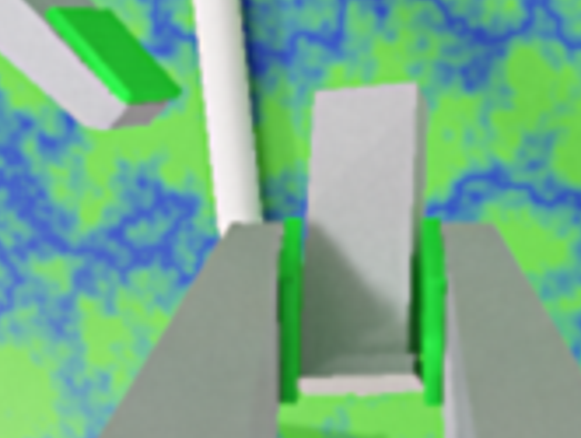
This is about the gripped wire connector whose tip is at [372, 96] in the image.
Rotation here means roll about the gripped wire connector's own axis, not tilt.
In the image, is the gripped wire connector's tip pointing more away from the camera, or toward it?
away
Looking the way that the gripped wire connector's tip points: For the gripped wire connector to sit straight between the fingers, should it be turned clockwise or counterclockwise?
clockwise
